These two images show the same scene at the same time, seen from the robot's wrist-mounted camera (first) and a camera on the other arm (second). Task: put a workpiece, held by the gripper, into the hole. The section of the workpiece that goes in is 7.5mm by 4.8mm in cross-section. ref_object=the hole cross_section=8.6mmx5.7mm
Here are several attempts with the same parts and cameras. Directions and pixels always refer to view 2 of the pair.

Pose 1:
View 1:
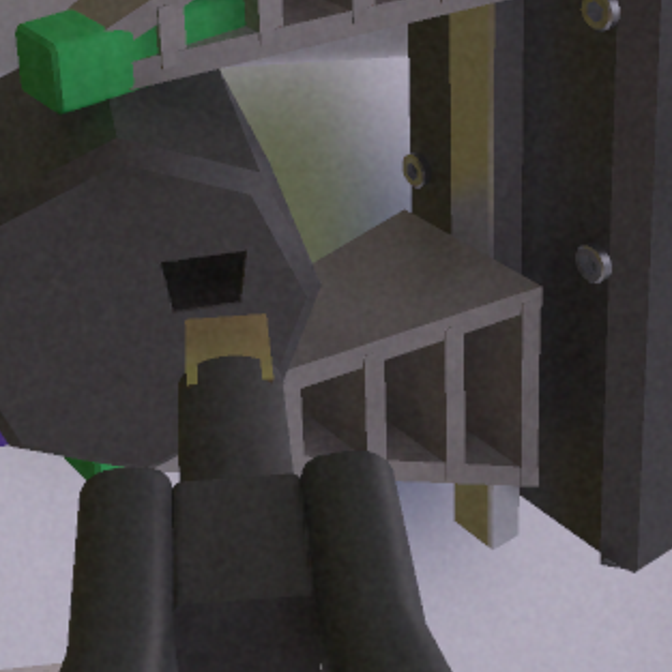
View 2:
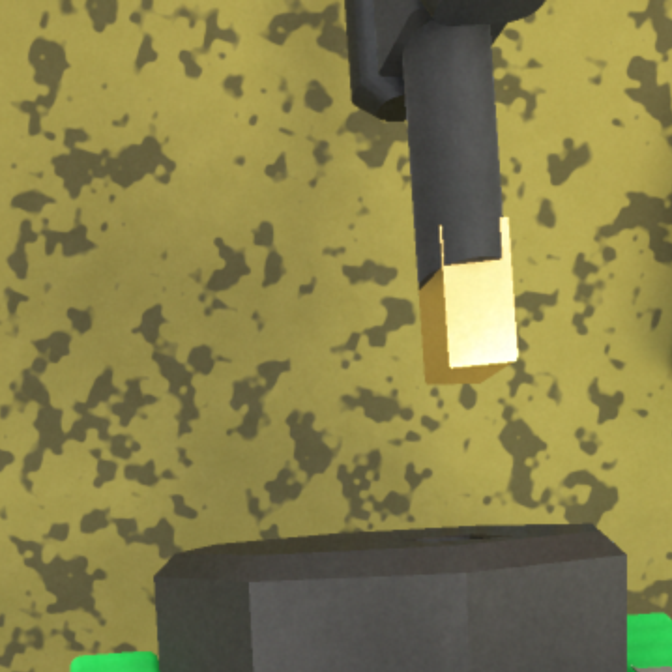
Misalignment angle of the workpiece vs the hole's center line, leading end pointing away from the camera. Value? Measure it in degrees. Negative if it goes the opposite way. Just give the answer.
-6.8
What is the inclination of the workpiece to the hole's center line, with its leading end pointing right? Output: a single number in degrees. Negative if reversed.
+2.4
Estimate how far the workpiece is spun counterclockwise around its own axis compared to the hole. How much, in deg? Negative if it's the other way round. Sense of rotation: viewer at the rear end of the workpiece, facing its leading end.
0.0
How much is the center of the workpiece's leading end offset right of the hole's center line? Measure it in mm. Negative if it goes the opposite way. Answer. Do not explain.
+1.4
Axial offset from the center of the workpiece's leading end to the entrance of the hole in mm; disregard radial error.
12.3 mm

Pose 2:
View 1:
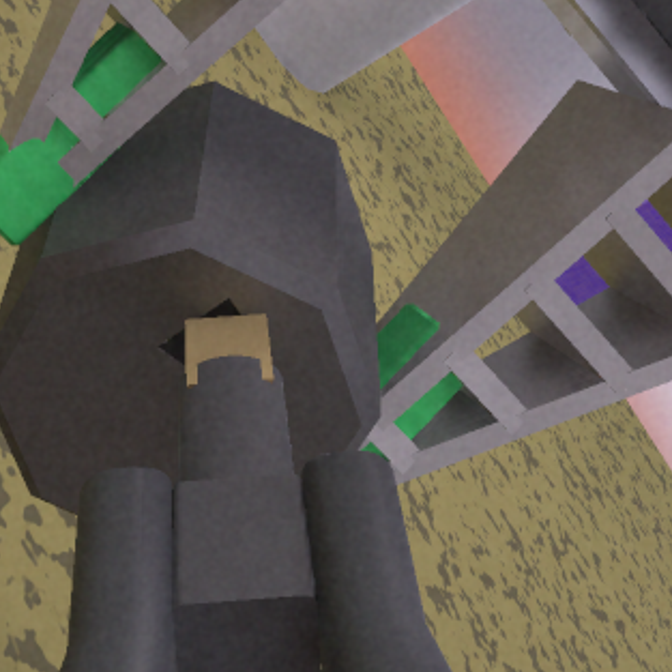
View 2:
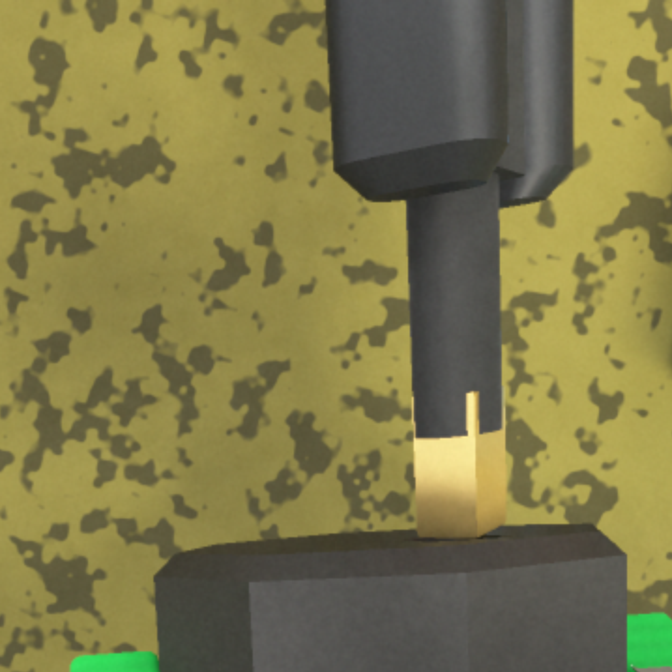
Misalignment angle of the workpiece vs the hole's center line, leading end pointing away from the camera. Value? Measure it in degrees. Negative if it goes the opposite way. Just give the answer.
+5.7
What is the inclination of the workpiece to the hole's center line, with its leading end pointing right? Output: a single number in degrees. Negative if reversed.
+0.1
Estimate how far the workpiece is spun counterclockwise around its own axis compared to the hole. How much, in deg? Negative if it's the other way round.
-37.0
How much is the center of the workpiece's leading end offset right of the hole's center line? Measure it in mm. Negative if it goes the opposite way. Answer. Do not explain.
+0.6
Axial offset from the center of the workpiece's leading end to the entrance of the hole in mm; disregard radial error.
0.6 mm

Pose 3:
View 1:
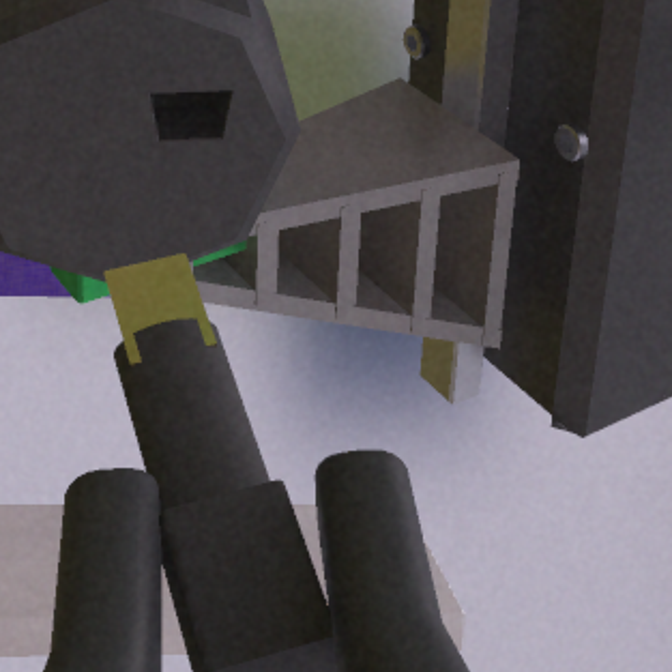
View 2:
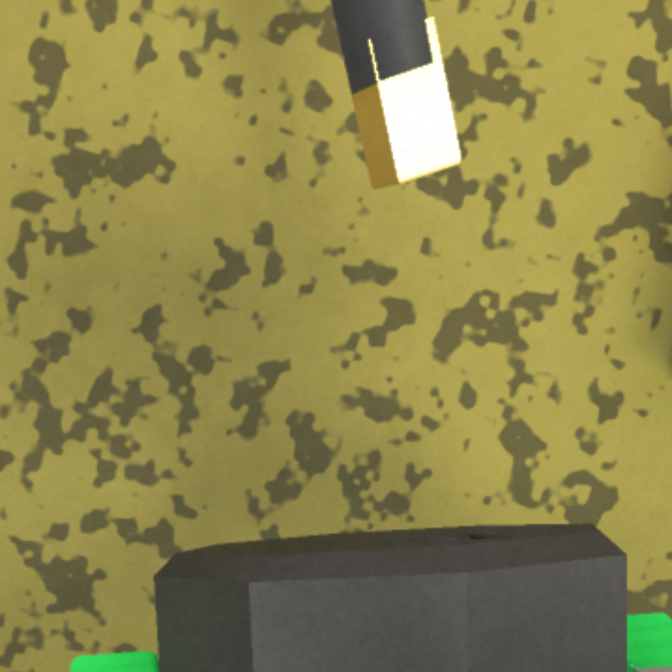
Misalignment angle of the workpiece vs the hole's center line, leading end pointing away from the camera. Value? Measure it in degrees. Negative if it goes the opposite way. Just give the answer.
+15.3
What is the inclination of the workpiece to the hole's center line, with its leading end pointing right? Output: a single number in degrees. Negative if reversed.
+10.2
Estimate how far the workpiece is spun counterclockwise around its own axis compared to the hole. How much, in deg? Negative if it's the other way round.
+3.7
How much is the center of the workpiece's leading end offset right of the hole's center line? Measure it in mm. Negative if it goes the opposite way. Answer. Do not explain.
-2.2
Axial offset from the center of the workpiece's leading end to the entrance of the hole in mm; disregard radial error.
28.4 mm
